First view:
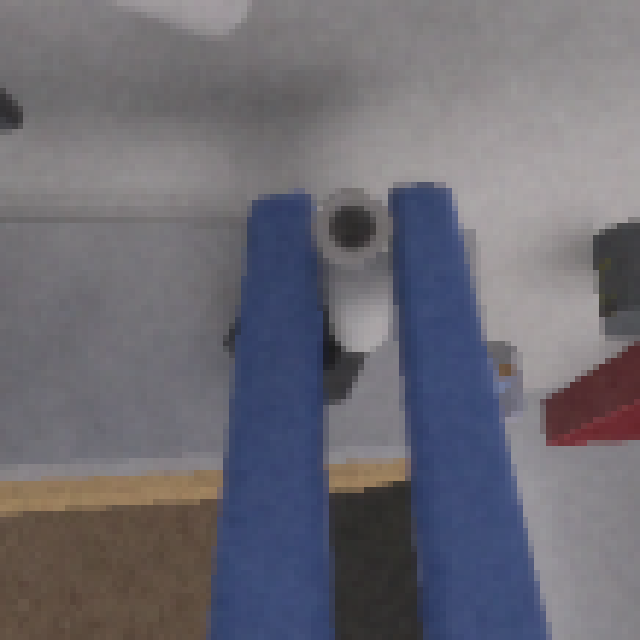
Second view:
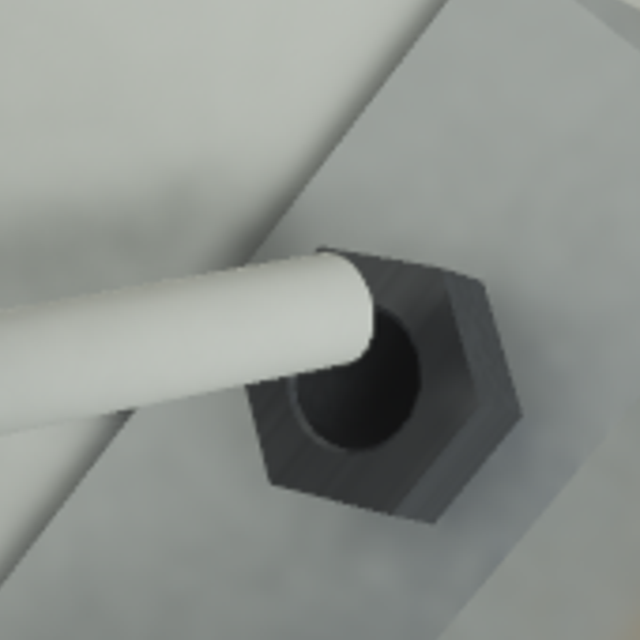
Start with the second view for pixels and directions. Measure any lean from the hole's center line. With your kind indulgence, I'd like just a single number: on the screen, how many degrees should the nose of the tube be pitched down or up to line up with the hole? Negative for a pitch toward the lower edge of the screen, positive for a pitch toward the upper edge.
-20°
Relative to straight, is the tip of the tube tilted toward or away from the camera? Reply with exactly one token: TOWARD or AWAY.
TOWARD
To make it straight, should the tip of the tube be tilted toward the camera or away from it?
The tip should be tilted 10° away from the camera.
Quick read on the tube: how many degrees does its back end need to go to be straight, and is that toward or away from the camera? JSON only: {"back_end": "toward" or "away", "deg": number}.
{"back_end": "toward", "deg": 10}
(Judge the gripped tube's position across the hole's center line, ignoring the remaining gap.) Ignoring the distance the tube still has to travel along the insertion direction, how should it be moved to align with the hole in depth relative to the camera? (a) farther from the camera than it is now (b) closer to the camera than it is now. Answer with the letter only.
a
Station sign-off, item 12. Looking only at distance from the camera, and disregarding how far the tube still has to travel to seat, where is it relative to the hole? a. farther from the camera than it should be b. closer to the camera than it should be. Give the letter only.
b
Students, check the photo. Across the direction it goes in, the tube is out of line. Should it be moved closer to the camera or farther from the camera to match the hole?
Farther
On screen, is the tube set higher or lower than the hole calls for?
higher
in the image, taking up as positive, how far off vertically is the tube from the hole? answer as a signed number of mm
+4.4 mm
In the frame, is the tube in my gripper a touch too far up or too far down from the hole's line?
up
